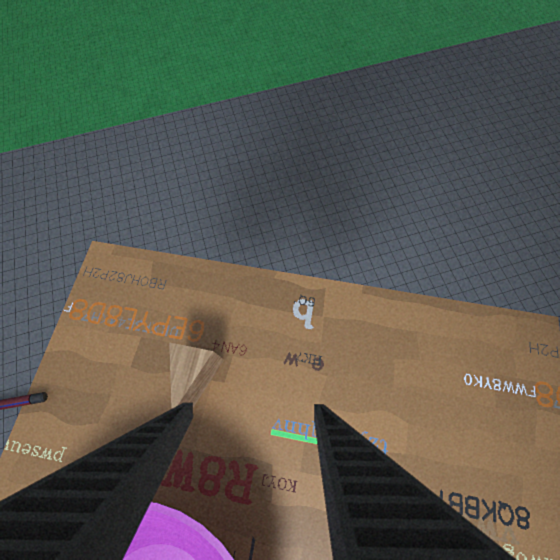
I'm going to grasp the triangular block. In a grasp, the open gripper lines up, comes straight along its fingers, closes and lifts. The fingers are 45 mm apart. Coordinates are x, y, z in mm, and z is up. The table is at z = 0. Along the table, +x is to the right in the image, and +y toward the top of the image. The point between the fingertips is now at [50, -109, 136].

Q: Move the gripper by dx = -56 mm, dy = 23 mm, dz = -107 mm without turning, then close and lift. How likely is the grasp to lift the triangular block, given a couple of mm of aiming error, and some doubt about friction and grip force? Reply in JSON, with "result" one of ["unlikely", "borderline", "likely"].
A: {"result": "likely"}
